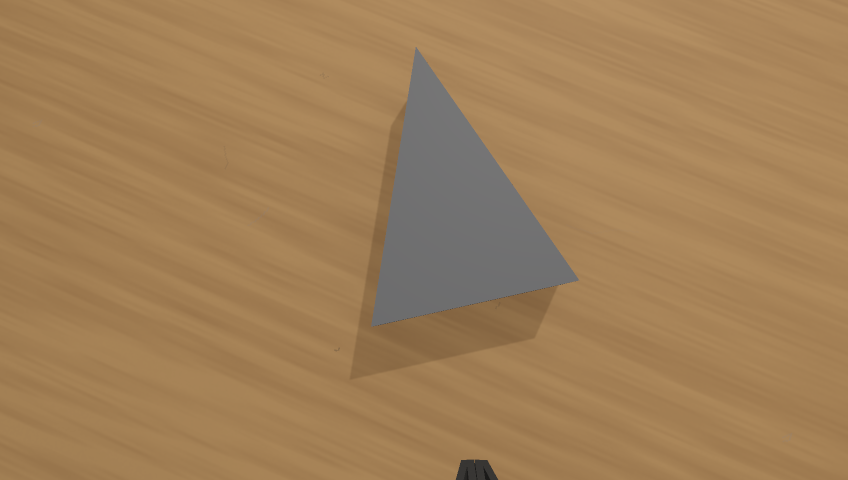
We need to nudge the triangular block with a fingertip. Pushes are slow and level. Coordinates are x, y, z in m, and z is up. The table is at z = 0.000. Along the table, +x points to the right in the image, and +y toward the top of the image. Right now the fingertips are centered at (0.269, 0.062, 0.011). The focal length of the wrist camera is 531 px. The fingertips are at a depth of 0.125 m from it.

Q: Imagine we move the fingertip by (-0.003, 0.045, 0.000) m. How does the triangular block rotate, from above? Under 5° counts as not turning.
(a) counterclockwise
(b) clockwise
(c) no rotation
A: c

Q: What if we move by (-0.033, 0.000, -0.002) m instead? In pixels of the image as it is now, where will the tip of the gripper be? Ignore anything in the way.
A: (335, 466)
